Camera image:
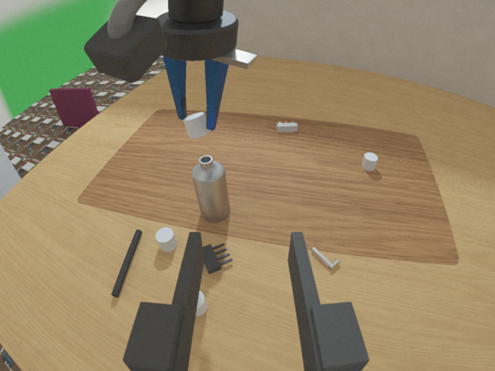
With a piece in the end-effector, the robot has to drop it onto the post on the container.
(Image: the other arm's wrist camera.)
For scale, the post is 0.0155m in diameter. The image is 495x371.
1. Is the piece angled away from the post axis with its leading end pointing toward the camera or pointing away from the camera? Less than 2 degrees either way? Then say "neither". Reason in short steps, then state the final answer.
If it were straight, the piece would be seen about 59° from end-on
It's seen about 75° from end-on
Its tail end leans 75 - 59 = 16° away from the camera, so its leading end points toward the camera
Answer: Toward
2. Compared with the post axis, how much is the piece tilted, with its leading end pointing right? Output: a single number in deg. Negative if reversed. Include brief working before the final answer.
Leading end at (199, 134)
20 mm back along its center line: (193, 116)
If it were straight, that would be at (196, 117)
The difference has a component of 3.1 px left
At about 0.97 px/mm, that's 3.1 / 0.97 = 3.2 mm
Its tail end leans asin(3.2 / 20) = 9° that way, so its leading end points right
Answer: 9
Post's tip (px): (205, 159)
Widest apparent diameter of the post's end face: 14 px
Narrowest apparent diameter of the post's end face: 8 px
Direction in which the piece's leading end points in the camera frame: [0.27, 0.83, 0.48]
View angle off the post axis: 53 degrees
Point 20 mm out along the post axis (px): (203, 145)
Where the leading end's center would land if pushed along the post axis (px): (204, 158)
